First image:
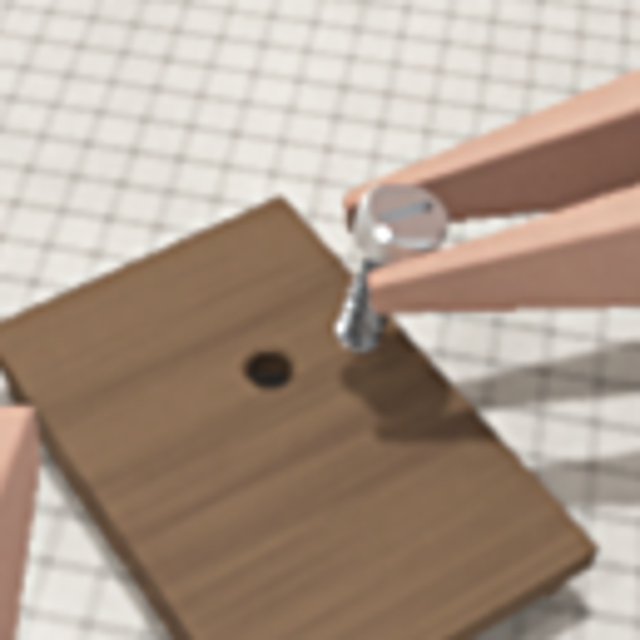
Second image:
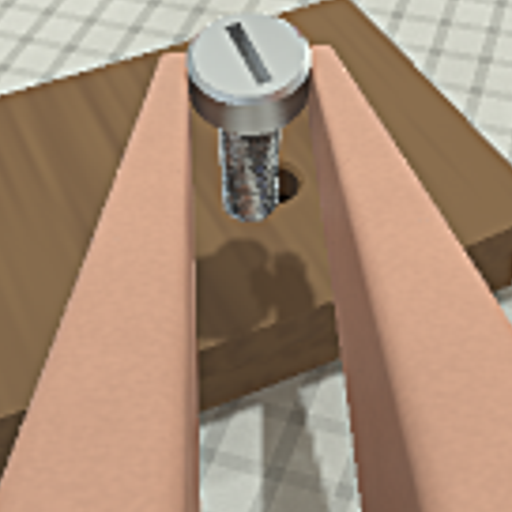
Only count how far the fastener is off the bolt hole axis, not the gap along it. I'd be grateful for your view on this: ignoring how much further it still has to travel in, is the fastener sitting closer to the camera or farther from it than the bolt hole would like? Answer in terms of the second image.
closer

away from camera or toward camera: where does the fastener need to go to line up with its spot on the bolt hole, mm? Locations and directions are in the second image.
away from camera, 14.9 mm

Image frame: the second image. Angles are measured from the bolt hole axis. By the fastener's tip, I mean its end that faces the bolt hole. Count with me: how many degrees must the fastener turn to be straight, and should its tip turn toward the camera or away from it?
11 degrees, toward the camera.

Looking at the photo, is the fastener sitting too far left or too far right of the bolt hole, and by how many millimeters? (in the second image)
Too far left, 3.1 mm

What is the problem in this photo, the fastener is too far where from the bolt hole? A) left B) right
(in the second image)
A

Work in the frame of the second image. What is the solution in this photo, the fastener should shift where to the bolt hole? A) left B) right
B
